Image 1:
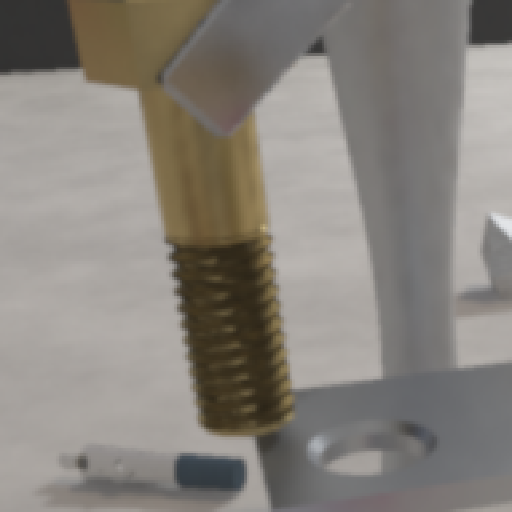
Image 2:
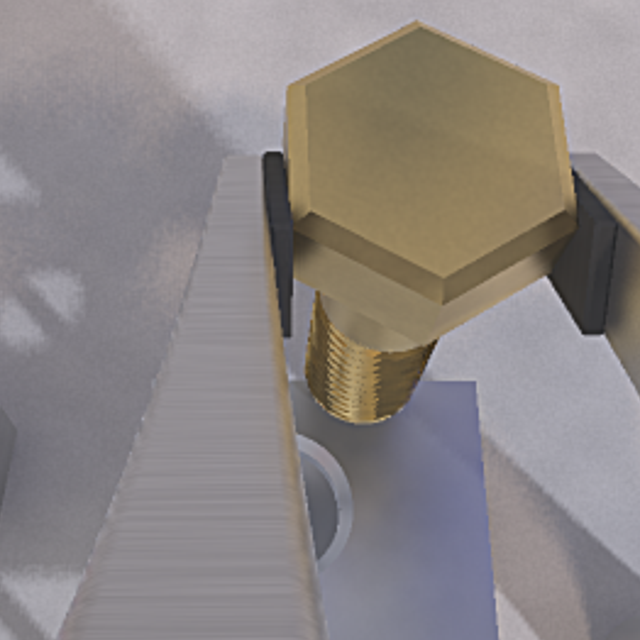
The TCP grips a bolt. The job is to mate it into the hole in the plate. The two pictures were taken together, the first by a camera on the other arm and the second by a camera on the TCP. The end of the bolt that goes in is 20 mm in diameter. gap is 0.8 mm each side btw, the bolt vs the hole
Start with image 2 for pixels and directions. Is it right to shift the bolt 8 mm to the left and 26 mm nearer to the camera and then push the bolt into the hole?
Yes. It's already straight, so go ahead.
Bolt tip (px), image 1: (247, 419)
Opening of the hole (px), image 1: (372, 445)
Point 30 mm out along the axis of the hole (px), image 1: (357, 295)
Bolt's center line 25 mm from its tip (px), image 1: (228, 297)
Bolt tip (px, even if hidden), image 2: (360, 370)
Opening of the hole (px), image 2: (276, 506)
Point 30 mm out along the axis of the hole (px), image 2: (282, 463)
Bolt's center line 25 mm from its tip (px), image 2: (376, 319)
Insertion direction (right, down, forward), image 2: [-0.01, 0.43, 0.90]
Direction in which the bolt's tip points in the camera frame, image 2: [-0.01, 0.43, 0.90]
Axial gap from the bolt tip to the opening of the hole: 3 mm
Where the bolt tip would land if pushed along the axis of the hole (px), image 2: (358, 375)
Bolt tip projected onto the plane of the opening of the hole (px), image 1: (249, 432)
